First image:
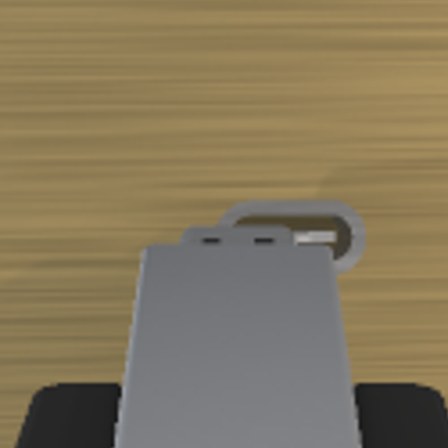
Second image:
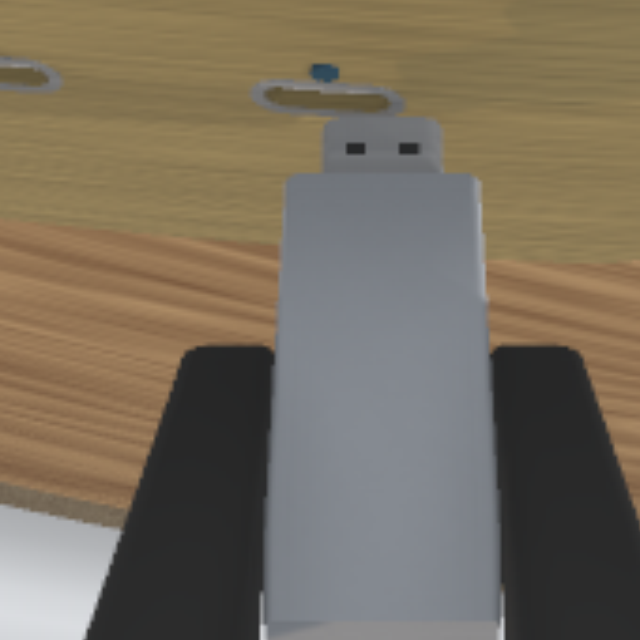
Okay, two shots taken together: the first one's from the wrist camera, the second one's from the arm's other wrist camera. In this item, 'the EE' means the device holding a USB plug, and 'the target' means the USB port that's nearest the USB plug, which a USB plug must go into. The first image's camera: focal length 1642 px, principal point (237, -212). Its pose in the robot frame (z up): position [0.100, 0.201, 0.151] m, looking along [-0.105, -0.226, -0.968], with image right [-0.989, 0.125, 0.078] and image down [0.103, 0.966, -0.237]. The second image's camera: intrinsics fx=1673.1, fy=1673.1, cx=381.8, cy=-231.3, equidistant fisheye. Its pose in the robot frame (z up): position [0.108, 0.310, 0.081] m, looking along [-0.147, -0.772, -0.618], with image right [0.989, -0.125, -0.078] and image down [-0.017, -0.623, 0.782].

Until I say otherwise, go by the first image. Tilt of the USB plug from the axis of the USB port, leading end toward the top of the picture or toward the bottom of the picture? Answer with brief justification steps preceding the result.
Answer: Leading end at (237, 240)
20 mm back along its center line: (237, 371)
If it were straight, that would be at (263, 250)
The difference has a component of 123.0 px toward the bottom of the picture
At about 17.71 px/mm, that's 123.0 / 17.71 = 6.9 mm
Its tail end leans asin(6.9 / 20) = 20° that way, so its leading end points toward the top of the picture
Answer: Up

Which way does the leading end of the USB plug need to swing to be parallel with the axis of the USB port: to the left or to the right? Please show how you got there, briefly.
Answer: Leading end at (237, 240)
20 mm back along its center line: (237, 371)
If it were straight, that would be at (263, 250)
The difference has a component of 24.6 px to the left
At about 16.73 px/mm, that's 24.6 / 16.73 = 1.5 mm
Its tail end leans asin(1.5 / 20) = 4° that way, so its leading end points to the right
Answer: Left

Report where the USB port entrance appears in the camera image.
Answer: (290, 238)

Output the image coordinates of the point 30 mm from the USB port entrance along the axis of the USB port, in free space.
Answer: (350, 252)

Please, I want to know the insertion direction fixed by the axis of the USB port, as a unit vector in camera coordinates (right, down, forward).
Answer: [-0.08, 0.24, 0.97]

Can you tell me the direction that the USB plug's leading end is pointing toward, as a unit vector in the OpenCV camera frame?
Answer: [0.00, -0.11, 0.99]

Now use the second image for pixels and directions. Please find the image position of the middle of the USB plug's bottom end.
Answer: (382, 128)

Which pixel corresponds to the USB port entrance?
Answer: (327, 99)

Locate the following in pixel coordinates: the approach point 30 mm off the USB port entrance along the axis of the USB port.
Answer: (283, 513)

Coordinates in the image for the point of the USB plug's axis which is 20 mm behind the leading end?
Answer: (382, 350)

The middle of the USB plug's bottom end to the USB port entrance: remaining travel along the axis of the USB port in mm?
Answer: 2.0 mm

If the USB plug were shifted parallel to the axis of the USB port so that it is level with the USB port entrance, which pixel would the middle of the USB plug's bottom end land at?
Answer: (384, 102)

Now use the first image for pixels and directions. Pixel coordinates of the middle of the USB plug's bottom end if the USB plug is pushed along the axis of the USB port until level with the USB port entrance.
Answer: (235, 240)

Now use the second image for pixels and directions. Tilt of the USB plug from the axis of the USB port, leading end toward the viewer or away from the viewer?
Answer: Away

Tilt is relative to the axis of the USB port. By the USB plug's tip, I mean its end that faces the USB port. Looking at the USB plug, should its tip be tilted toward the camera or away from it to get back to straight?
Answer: toward
